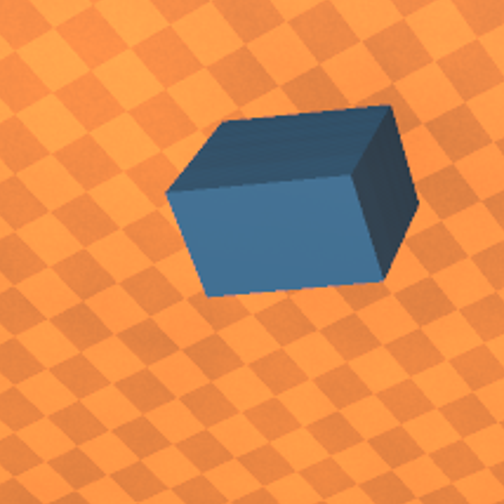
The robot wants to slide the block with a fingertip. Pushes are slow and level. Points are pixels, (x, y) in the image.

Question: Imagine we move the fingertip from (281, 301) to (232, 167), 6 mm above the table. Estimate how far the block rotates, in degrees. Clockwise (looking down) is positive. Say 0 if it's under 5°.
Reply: 52
